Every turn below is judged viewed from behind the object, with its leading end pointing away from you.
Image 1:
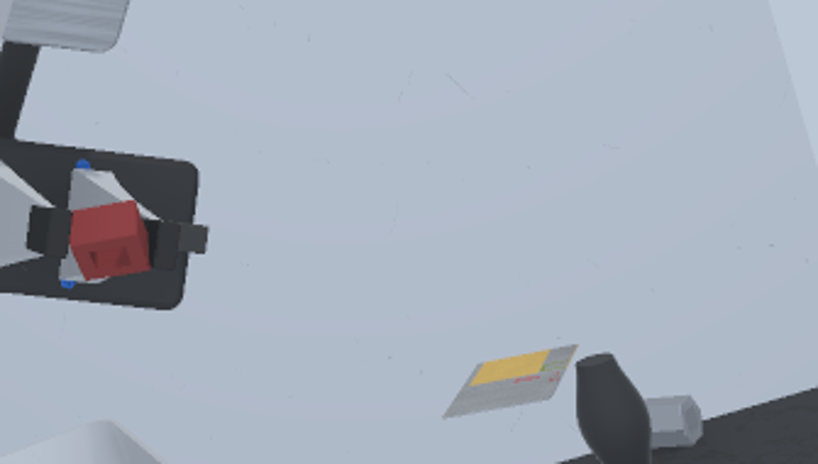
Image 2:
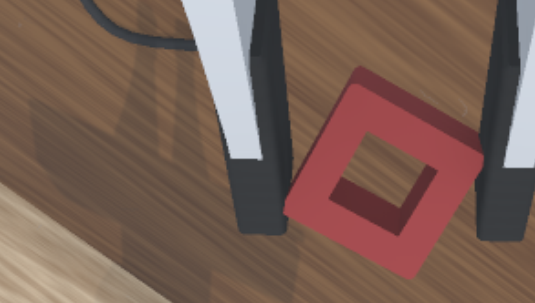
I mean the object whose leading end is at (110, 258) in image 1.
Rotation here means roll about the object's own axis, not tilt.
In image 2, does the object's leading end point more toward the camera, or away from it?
Away
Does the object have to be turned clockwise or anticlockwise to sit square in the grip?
Anticlockwise
